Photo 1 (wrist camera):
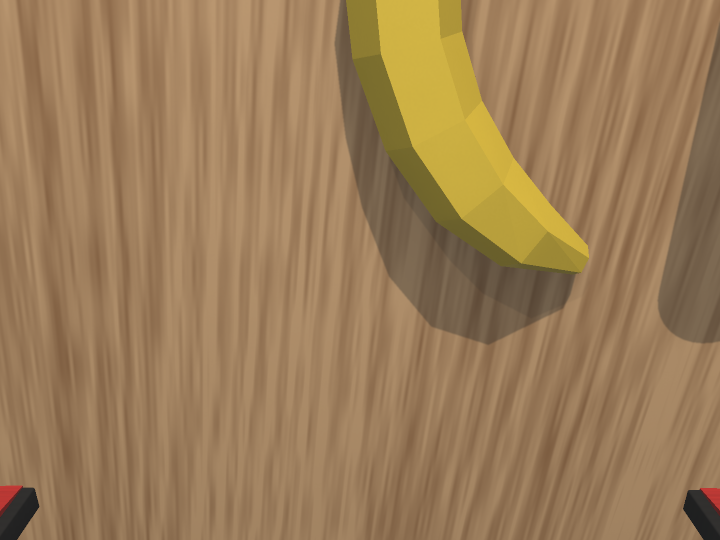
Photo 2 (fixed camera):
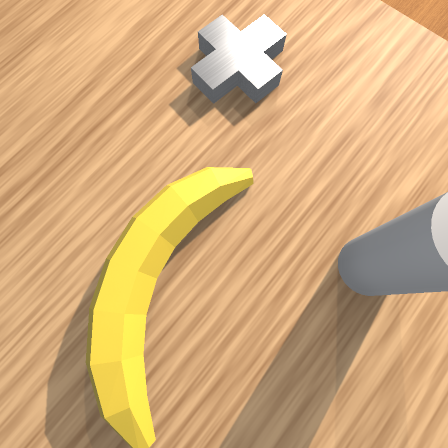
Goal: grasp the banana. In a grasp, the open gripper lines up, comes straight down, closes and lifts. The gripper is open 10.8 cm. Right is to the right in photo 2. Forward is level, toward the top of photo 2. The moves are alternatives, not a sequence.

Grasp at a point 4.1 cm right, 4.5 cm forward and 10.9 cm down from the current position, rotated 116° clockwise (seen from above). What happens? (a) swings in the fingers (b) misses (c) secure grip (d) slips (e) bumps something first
d

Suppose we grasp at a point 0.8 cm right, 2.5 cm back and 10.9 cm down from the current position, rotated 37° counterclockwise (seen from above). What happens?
It slips out of the fingers as they lift.

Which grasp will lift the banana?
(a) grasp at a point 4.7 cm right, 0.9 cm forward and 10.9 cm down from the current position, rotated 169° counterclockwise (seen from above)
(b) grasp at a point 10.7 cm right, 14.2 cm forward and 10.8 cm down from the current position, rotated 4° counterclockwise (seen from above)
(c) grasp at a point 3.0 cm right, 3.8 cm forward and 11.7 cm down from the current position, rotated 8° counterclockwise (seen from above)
(c)

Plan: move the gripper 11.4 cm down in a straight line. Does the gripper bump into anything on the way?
Yes.
